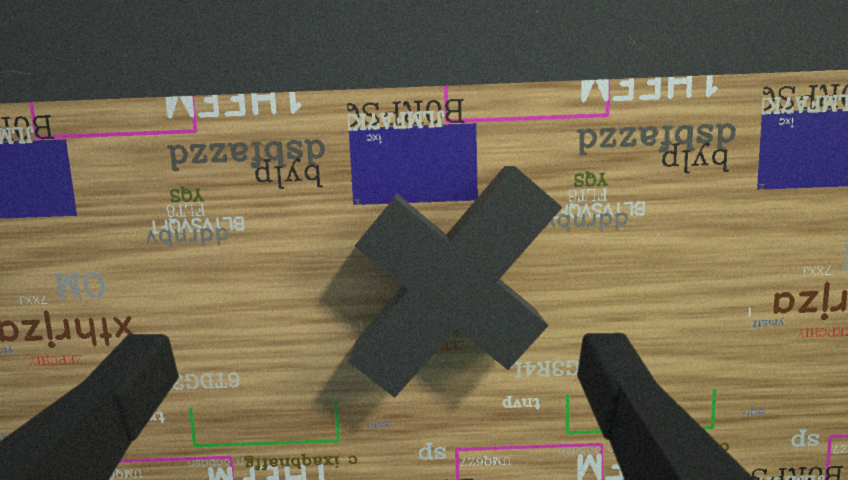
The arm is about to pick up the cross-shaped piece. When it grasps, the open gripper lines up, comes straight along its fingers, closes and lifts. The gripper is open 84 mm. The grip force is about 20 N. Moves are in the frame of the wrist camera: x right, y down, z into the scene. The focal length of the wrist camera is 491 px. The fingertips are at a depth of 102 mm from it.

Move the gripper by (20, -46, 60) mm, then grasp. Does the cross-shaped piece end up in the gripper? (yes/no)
no

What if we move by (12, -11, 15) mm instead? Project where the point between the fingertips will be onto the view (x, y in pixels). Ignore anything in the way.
(433, 296)

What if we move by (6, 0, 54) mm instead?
(412, 315)

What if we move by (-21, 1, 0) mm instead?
(276, 358)

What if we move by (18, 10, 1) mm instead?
(464, 401)

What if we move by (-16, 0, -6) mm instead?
(292, 362)

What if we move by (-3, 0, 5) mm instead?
(365, 350)

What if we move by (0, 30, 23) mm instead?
(385, 452)

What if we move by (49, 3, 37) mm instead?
(563, 335)
